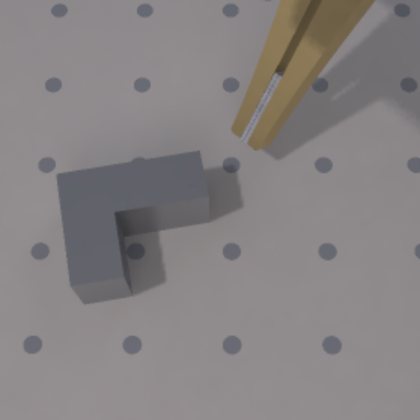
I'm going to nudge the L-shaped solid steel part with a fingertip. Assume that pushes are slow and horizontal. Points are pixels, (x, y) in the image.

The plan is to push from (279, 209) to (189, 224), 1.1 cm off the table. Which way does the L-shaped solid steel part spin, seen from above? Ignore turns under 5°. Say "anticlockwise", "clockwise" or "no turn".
no turn
